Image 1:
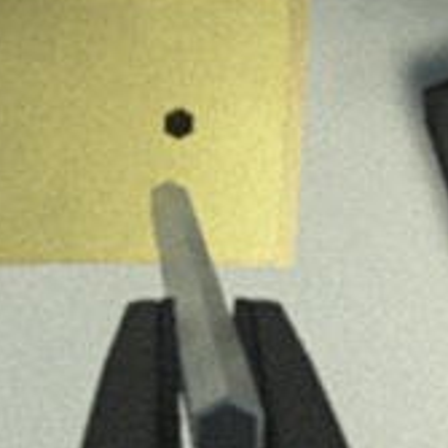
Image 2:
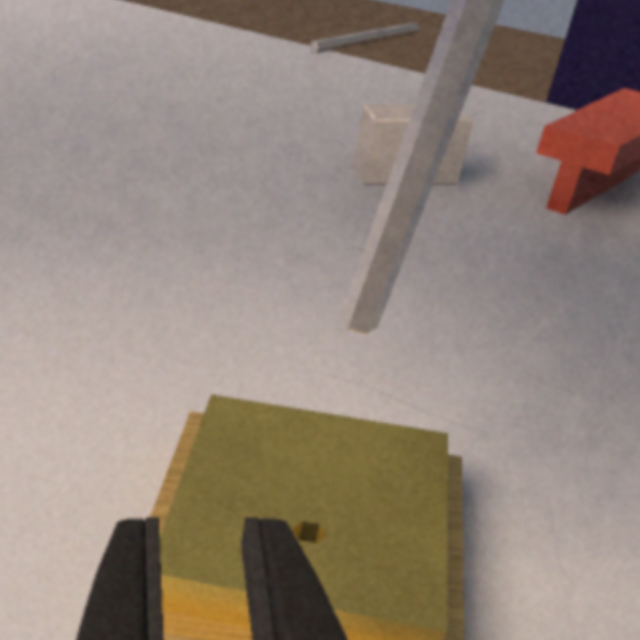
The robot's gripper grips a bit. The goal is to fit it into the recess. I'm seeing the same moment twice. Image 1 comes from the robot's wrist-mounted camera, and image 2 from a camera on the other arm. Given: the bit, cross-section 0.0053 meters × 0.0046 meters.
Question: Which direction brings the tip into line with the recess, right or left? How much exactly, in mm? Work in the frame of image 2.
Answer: 0.7 mm left
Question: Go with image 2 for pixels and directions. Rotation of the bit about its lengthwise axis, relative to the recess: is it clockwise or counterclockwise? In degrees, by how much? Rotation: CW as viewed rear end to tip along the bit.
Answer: 0°
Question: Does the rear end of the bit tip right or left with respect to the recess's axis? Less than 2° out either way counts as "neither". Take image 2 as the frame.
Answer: Right
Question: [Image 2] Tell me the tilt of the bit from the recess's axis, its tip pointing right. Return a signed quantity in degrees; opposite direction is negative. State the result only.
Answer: -8
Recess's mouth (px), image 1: [179, 123]
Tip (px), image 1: [168, 199]
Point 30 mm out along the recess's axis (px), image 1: [193, 190]
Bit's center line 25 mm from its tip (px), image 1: [182, 254]
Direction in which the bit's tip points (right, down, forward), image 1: [0.00, -0.31, 0.95]
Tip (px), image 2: [357, 324]
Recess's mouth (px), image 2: [309, 532]
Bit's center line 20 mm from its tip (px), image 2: [409, 184]
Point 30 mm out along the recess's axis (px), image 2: [343, 370]
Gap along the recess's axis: 35.4 mm
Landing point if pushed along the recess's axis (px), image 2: [316, 519]
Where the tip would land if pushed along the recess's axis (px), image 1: [156, 119]
